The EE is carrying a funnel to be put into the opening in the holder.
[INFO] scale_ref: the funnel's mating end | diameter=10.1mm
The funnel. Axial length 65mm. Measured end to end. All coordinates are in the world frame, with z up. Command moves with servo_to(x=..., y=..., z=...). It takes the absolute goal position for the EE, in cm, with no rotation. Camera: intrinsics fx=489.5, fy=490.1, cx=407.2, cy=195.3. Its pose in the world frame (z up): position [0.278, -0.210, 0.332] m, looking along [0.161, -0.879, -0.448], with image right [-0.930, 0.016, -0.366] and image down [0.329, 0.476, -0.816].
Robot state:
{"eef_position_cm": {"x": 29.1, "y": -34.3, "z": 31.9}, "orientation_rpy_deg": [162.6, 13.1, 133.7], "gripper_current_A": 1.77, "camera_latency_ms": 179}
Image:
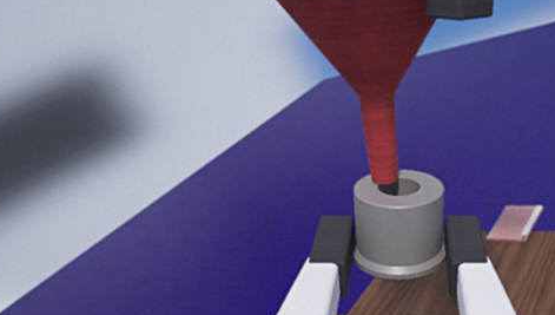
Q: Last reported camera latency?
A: 179 ms
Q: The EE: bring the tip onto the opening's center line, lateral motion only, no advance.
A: servo_to(x=28.7, y=-33.9, z=31.8)
